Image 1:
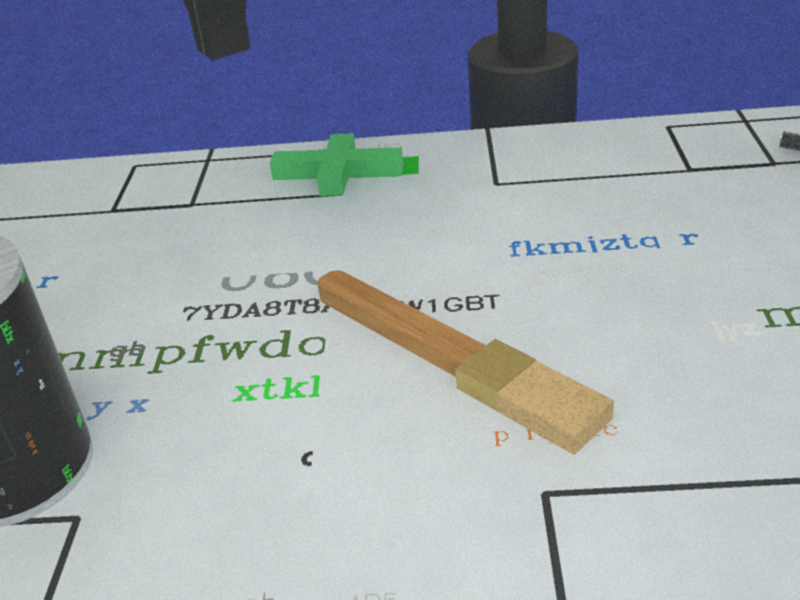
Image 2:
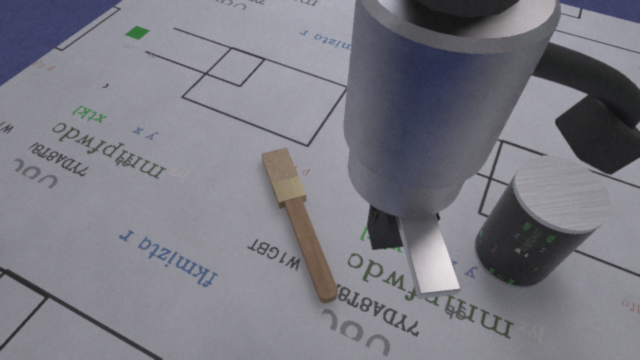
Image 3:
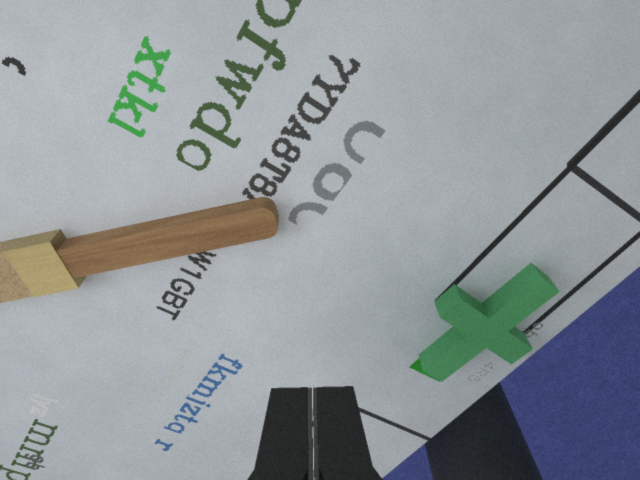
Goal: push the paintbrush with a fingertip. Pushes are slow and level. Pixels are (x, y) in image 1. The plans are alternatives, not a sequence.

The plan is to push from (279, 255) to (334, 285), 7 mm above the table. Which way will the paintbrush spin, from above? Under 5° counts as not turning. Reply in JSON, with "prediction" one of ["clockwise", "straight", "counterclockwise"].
{"prediction": "straight"}

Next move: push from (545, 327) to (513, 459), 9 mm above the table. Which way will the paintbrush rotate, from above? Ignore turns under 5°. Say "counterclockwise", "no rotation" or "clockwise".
clockwise

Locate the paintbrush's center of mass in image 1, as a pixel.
(461, 355)

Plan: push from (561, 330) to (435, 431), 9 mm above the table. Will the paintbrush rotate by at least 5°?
Yes.

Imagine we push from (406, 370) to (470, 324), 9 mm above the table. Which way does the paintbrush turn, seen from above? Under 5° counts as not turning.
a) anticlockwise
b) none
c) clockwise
c

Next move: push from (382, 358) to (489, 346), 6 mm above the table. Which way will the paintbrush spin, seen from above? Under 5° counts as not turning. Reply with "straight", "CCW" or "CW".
CW

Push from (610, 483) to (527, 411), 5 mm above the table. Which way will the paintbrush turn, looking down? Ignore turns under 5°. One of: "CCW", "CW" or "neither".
neither

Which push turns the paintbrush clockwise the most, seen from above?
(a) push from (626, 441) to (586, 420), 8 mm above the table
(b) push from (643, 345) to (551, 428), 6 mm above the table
(b)

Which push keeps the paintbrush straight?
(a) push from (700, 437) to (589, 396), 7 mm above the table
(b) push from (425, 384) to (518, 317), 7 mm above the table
(a)

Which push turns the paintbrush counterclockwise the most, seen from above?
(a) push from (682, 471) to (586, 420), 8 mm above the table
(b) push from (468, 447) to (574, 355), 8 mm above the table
(b)

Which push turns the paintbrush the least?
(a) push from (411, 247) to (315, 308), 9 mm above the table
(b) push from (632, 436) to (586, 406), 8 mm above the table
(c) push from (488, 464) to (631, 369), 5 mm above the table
(b)
